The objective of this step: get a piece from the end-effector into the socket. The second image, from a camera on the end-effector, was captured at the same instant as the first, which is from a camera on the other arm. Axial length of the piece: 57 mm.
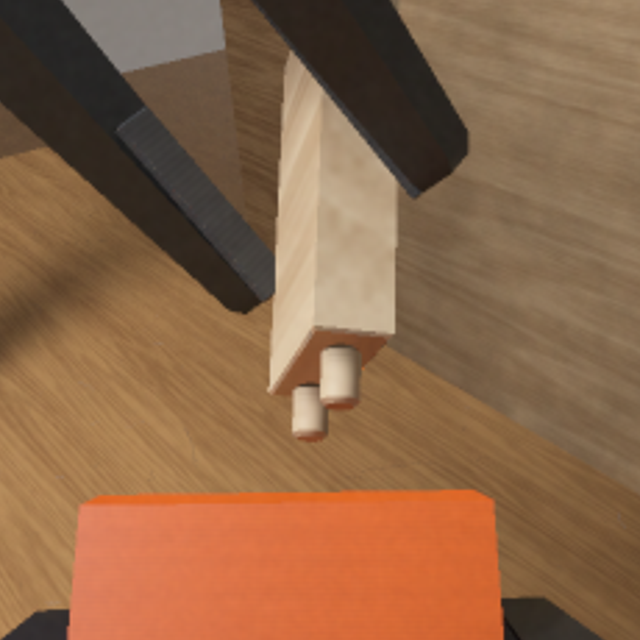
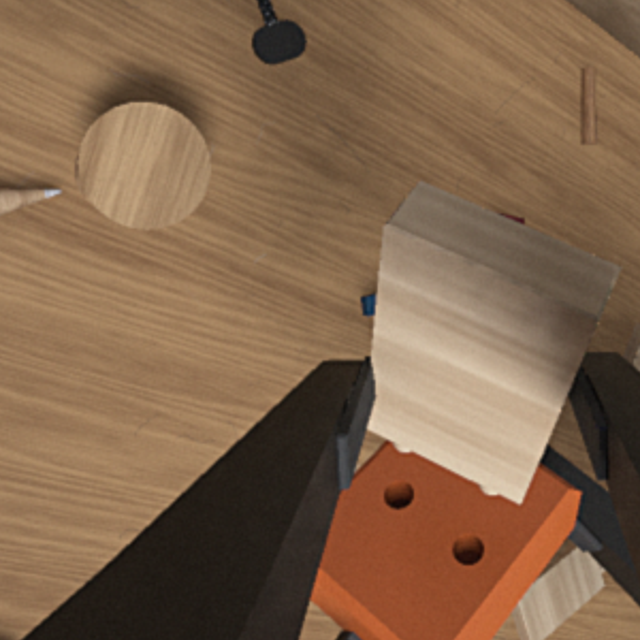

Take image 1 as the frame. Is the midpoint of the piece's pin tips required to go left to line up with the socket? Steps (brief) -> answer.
Tip at [324, 423], socket at [284, 536]
Gap along the axis ≈ 14.0 mm
Pushed straight in, it lands at [325, 536]
Its miss has a component of 40.8 px right
Scale that way ≈ 8.67 px/mm
Offset = 40.8 / 8.67 = 4.7 mm
So: yes

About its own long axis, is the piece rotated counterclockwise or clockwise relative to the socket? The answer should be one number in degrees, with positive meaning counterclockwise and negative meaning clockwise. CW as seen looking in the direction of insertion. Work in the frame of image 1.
14

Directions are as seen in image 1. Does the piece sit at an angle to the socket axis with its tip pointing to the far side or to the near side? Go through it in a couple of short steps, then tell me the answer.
Tip at [324, 423]
30 mm back along its center line: [331, 197]
If it were straight, that would be at [322, 212]
The difference has a component of 17.1 px to the near side
At about 4.3 px/mm, that's 17.1 / 4.3 = 4.0 mm
Its rear end leans asin(4.0 / 30) = 8° that way, so its tip points to the far side
So: far side

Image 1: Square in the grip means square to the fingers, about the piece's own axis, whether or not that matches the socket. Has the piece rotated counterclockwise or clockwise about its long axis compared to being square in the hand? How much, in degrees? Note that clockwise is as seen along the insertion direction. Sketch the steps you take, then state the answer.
Across its tip, its midline runs from [306, 422] to [342, 425]
Square in the fingers, that would run from [309, 420] to [338, 427]
So it's rolled about 26° clockwise
So: 26° clockwise

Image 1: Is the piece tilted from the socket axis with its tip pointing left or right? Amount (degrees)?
2° left

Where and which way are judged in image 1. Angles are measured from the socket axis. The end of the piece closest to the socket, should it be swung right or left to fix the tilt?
It should be swung right.

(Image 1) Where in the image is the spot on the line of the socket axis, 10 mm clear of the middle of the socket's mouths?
[284, 454]

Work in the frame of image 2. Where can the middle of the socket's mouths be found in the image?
[432, 521]

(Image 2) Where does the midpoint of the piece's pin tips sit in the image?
[448, 462]

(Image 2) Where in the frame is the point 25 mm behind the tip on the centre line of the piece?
[468, 384]

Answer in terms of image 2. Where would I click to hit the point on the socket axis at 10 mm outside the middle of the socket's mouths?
[431, 494]

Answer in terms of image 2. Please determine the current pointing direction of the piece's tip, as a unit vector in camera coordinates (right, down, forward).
[-0.15, 0.67, 0.72]

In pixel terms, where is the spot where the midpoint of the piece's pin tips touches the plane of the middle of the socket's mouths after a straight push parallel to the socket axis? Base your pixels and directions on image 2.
[449, 501]
